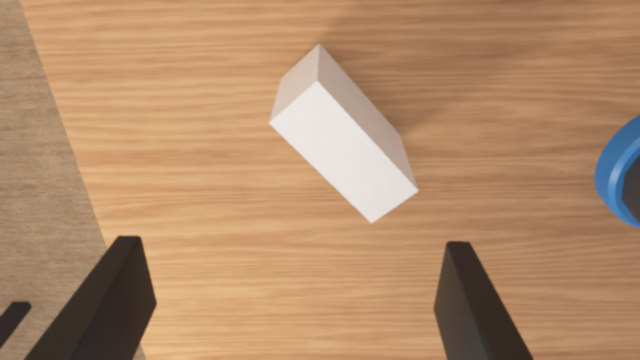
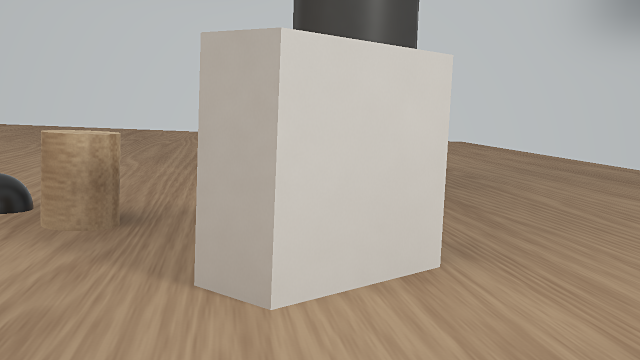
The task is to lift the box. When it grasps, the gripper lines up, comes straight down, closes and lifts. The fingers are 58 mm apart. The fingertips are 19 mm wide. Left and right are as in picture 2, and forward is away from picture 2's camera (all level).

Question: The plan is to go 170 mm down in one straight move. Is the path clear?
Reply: Yes.
